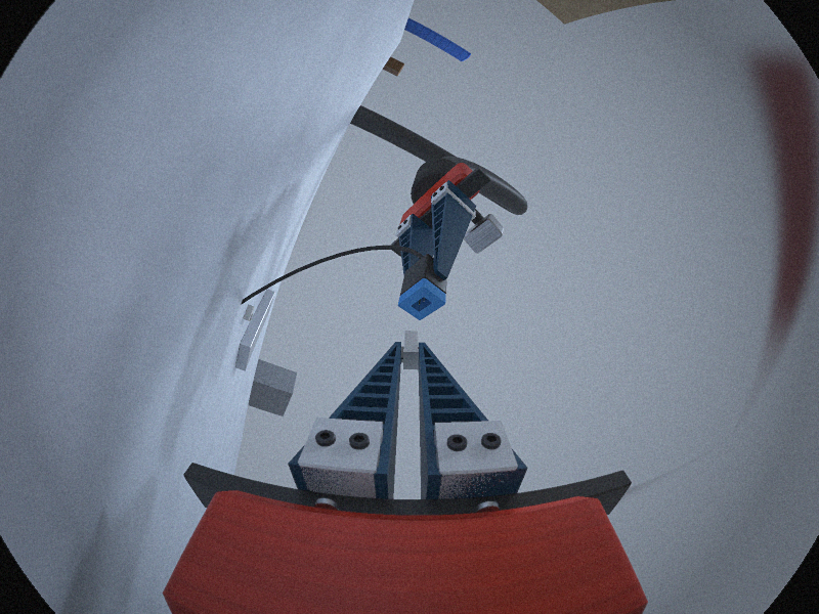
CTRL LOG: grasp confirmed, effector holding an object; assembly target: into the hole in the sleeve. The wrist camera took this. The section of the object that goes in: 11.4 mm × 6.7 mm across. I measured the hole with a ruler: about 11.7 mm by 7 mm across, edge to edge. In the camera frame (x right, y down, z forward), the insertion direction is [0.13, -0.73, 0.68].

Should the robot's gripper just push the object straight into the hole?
No. Tilt the object's back end 6° to the left and 9° further from the camera, pivoting on its leading end. Turn it 41° clockwise, as seen from its back end. Move the object 3 mm to the right and 4 mm further from the camera. Then slide it straight in.
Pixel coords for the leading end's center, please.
(411, 338)
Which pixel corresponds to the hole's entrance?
(421, 304)
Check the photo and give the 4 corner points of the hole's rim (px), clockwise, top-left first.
(410, 305), (423, 296), (432, 303), (419, 311)
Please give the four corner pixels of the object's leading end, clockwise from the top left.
(404, 330), (417, 330), (417, 346), (404, 345)
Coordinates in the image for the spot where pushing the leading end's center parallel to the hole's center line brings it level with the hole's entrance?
(417, 299)
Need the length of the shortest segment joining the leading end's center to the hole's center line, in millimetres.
5 mm
